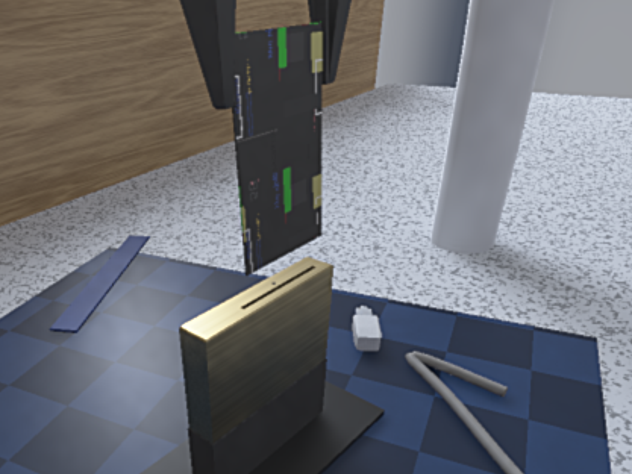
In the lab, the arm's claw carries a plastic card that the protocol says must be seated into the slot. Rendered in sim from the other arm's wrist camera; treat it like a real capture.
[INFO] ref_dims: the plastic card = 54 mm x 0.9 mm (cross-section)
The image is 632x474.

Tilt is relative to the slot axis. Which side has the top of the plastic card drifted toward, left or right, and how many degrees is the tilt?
Left, 4°

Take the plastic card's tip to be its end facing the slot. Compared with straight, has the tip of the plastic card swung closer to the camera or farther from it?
closer

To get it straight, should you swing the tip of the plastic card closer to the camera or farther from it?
farther

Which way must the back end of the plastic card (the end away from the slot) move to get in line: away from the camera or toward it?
Toward it

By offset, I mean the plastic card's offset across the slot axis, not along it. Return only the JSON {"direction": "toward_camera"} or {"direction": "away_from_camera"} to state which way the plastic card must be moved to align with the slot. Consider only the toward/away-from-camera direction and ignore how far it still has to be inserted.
{"direction": "away_from_camera"}

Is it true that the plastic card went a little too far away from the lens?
No

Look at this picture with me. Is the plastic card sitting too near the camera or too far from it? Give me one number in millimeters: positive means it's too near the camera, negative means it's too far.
+17.5 mm

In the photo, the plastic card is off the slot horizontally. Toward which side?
The right side

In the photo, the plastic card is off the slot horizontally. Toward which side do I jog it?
The left side
